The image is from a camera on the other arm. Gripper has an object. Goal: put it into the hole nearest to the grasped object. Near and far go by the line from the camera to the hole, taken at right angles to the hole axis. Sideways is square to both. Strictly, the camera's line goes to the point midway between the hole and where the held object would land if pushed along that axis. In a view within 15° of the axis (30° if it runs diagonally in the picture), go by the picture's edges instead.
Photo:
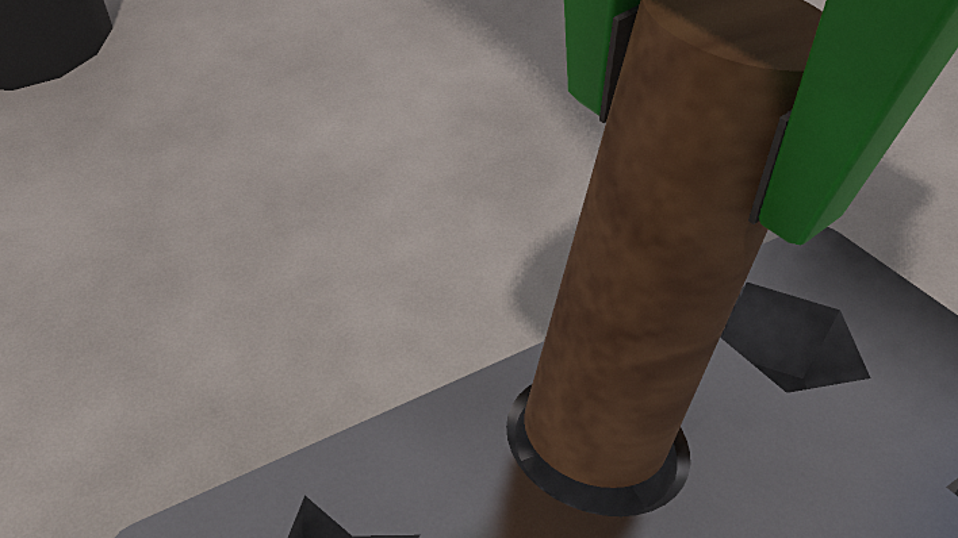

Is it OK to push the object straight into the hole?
Yes. It's lined up and straight, so guide it straight in.
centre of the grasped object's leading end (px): [596, 428]
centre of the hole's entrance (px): [598, 439]
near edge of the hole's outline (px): [577, 499]
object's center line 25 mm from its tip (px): [633, 326]
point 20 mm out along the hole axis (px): [627, 361]
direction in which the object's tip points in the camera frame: [-0.15, 0.73, 0.67]
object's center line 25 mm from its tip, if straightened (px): [633, 326]
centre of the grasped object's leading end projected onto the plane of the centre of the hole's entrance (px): [592, 438]
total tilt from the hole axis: 0.0°
